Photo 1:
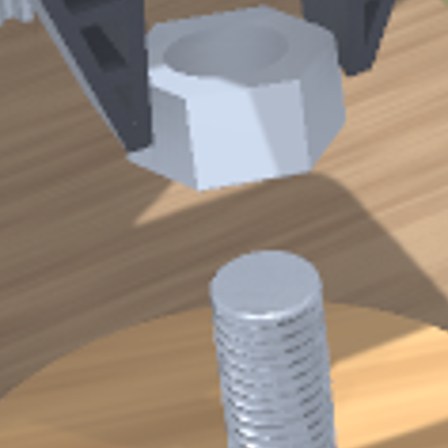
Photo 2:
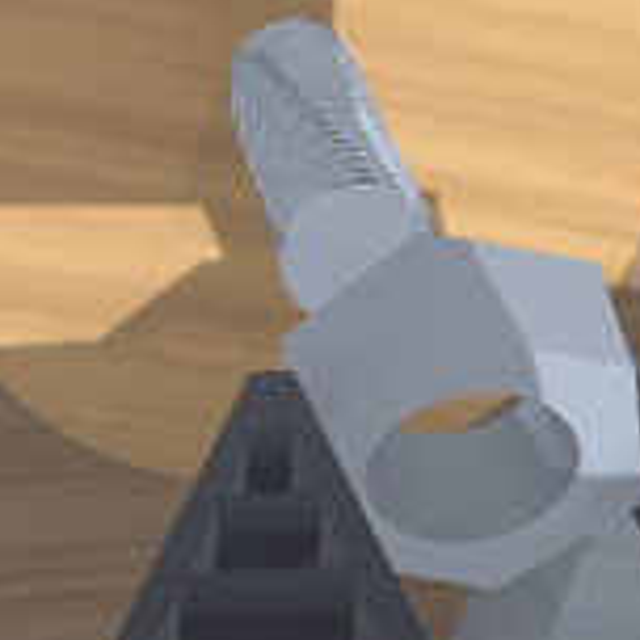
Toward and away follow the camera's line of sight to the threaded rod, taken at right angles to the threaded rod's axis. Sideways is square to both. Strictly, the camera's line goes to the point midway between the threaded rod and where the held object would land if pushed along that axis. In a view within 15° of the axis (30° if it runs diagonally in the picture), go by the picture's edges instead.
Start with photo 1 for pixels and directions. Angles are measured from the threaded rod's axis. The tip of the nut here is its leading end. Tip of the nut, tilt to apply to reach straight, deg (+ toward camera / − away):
-10°
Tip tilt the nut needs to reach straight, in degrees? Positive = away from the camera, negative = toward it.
+10°
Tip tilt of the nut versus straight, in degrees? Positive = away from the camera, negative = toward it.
-10°
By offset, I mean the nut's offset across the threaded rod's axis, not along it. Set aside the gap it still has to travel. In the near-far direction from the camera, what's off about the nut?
It's too near the camera.
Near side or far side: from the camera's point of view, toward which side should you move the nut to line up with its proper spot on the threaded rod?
Far side
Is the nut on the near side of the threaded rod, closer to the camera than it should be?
Yes
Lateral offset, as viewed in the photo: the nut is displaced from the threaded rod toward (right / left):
Left
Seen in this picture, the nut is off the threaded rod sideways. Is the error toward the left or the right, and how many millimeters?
Toward the left, 1 mm
